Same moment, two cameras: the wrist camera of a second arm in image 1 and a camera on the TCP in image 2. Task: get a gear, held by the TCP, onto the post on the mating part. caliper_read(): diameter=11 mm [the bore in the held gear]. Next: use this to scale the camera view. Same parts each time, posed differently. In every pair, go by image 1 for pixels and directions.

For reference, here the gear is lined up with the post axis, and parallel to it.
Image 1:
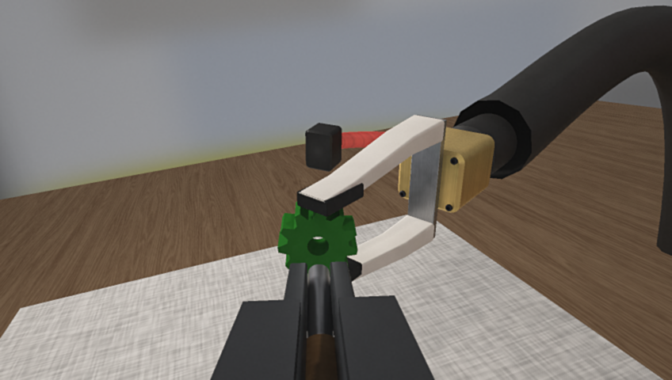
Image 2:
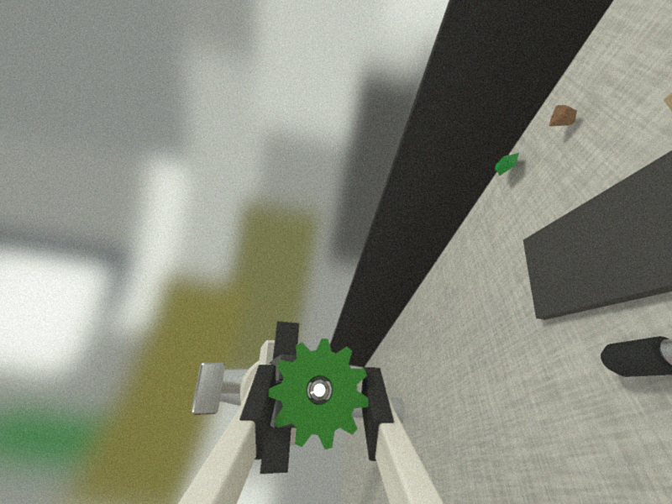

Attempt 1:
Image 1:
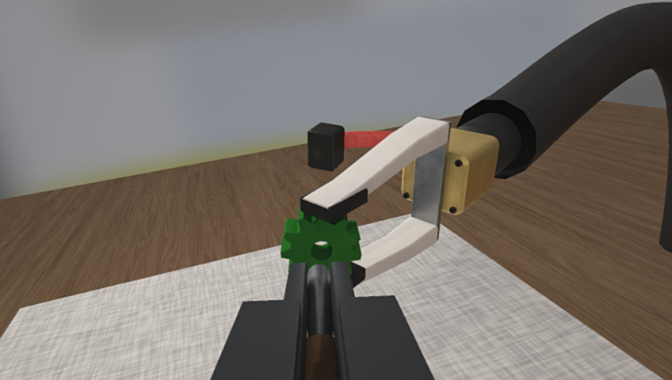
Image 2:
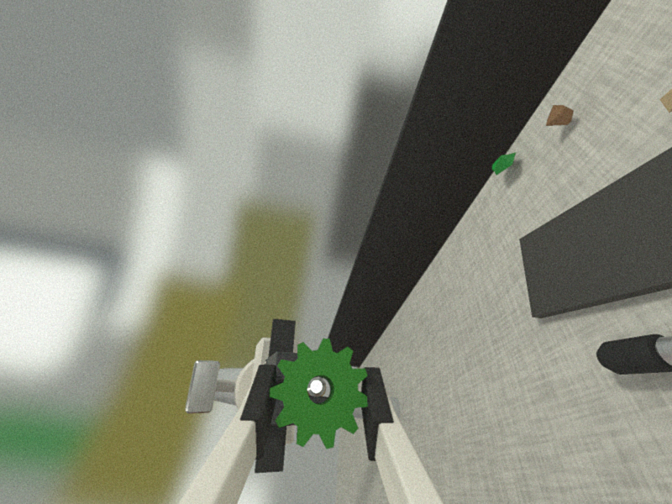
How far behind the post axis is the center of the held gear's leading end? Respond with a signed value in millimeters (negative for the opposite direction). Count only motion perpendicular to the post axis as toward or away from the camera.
1

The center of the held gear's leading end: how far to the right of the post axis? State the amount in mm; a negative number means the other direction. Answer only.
2

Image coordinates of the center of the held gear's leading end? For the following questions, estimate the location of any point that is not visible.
[321, 251]

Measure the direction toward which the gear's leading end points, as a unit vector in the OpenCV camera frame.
[0.06, 0.35, -0.93]

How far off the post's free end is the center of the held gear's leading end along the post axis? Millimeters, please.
18 mm

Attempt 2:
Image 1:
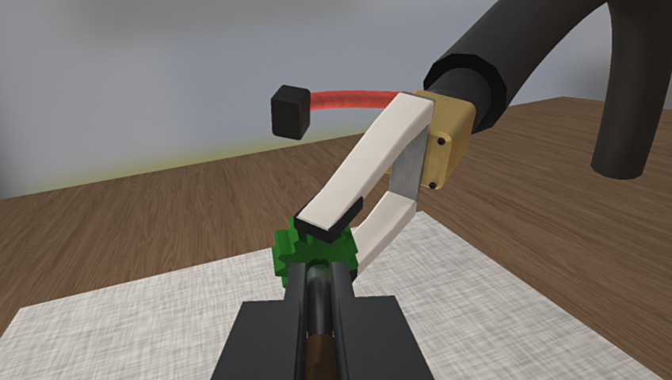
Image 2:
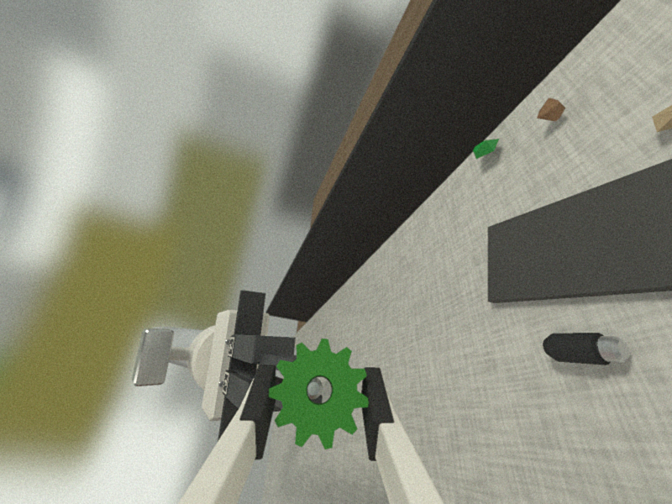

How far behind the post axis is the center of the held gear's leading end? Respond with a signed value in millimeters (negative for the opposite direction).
1

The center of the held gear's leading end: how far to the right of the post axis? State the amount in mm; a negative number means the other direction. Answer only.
0

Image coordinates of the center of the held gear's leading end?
[317, 266]

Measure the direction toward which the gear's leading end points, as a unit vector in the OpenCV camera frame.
[0.21, 0.59, -0.78]

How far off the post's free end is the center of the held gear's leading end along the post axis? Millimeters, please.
6 mm

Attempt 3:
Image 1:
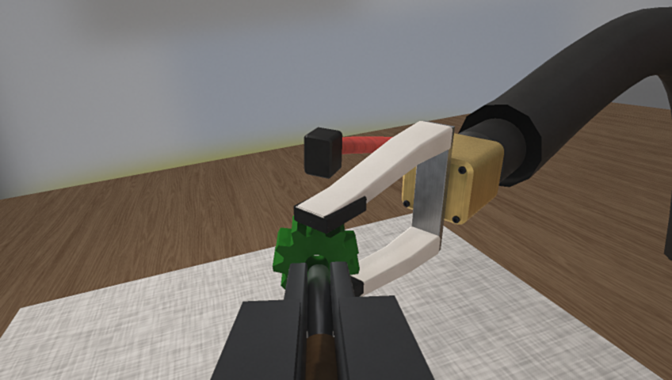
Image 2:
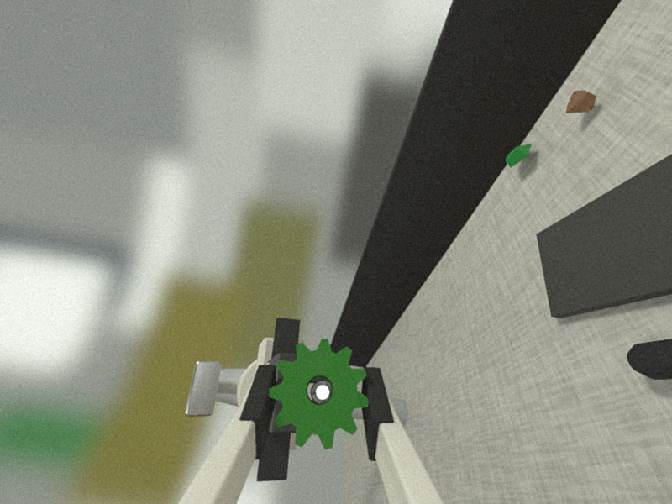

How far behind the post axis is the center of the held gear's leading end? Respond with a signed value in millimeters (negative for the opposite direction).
-2

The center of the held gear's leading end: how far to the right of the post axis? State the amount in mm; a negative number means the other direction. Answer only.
-1

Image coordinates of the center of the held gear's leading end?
[316, 264]

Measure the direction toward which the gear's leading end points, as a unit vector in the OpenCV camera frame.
[0.06, 0.40, -0.91]

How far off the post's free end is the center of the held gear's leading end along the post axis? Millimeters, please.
3 mm
